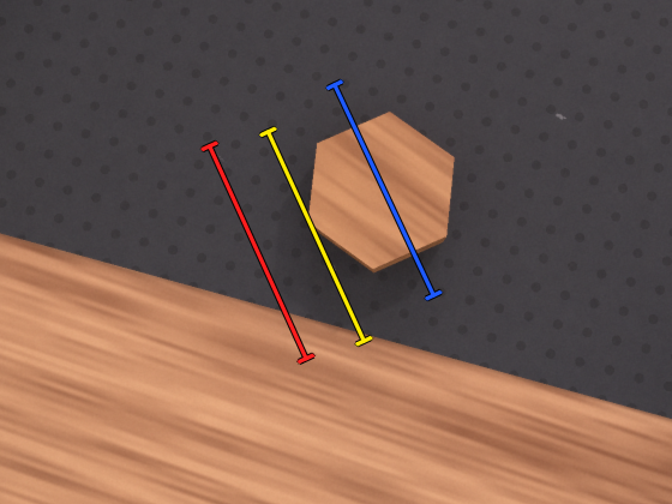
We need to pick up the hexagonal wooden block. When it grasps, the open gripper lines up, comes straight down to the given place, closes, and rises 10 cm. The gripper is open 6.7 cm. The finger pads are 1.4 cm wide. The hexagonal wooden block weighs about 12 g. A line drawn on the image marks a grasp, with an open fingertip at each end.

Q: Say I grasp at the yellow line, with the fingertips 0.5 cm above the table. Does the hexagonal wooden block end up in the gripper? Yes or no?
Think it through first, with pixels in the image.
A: Open fingertips: (268, 131) and (363, 341)
Way in: clear.
The fingers overlap it by 1.0 cm from their tips.
They meet a corner or a slope.
That's too steep for friction to hold.
Answer: No
